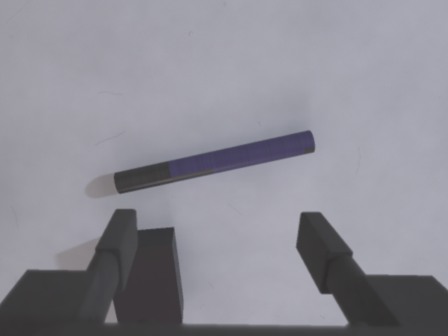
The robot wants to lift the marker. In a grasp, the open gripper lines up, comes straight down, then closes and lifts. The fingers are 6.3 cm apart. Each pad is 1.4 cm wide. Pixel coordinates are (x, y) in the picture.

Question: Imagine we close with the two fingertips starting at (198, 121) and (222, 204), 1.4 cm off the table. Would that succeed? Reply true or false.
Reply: false
